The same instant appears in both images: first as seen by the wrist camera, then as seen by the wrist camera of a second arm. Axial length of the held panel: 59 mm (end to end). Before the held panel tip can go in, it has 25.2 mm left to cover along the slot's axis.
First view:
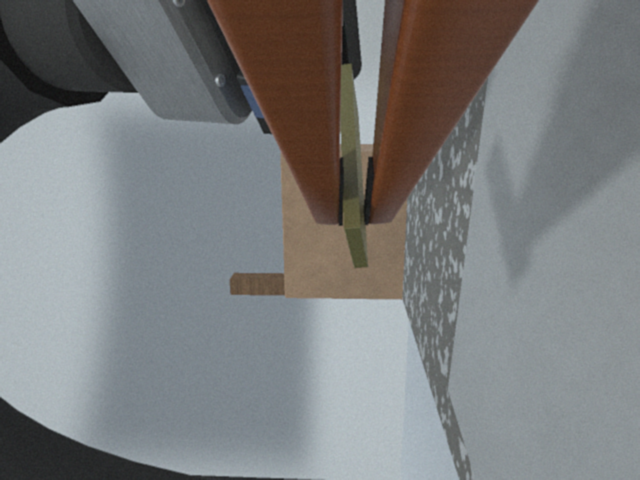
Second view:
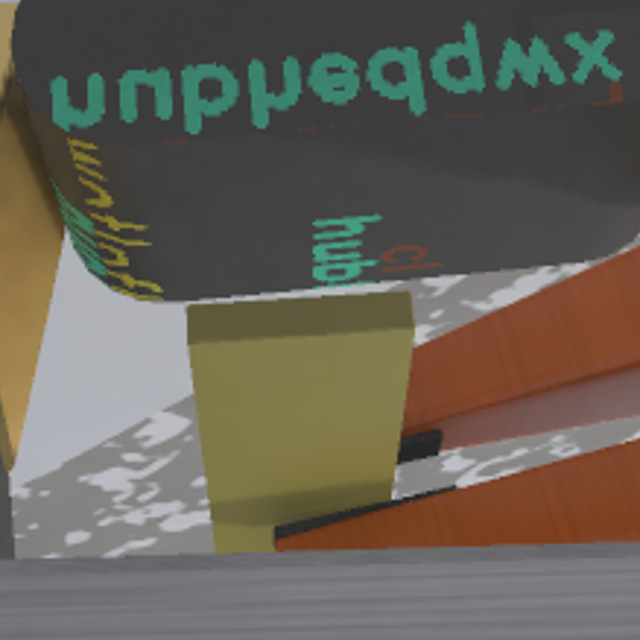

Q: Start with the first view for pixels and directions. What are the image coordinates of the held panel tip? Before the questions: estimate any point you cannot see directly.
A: (349, 90)

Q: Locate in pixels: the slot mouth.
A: (340, 50)

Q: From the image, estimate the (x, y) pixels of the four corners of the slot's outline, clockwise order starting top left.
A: (329, 24), (344, 21), (350, 74), (337, 77)

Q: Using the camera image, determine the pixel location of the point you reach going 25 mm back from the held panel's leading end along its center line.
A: (352, 148)

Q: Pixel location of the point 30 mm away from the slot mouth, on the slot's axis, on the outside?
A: (351, 106)

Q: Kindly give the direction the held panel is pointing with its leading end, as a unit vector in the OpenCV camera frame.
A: [0.00, -0.85, 0.53]

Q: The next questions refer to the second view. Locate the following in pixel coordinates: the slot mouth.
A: (265, 198)

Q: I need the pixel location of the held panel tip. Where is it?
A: (300, 316)

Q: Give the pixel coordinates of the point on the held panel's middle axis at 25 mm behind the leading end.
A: (300, 426)

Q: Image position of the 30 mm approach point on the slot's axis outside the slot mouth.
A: (274, 339)

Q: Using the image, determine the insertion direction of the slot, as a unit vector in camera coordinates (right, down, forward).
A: [0.04, -0.43, -0.90]

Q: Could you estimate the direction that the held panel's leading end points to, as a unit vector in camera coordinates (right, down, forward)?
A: [0.05, -0.51, -0.86]

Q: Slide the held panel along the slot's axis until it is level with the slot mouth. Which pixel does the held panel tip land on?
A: (298, 193)

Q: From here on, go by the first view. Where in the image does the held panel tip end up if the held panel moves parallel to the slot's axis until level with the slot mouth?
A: (340, 44)

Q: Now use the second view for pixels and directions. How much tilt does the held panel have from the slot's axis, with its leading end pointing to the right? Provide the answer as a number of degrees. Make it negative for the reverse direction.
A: +1

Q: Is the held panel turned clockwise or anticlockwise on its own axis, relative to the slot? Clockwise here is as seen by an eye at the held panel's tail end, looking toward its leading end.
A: anticlockwise

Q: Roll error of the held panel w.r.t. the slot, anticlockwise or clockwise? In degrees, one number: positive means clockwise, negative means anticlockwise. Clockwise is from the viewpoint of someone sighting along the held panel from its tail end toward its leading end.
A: -2

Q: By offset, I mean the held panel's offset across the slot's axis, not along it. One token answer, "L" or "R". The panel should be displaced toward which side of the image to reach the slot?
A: L

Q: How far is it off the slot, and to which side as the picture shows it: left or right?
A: 2.4 mm to the right

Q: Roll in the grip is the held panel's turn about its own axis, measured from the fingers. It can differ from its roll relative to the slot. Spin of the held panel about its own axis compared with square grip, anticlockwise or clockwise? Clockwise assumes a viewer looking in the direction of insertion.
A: anticlockwise

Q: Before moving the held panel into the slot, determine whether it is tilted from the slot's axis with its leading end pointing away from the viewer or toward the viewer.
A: away

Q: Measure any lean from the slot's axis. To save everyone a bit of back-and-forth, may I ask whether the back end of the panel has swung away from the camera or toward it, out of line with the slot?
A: Toward
